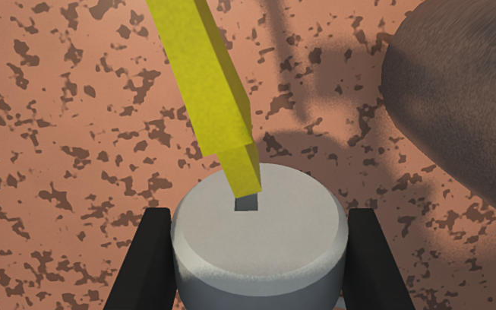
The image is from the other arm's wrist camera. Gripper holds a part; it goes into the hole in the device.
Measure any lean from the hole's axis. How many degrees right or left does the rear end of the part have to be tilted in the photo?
17° right.
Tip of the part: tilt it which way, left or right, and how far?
17° to the left
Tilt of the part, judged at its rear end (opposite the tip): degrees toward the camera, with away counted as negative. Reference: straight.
4°
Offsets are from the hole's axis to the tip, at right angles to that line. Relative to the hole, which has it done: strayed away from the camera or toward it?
toward
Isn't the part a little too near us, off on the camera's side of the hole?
Yes
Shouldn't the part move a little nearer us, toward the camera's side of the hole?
No
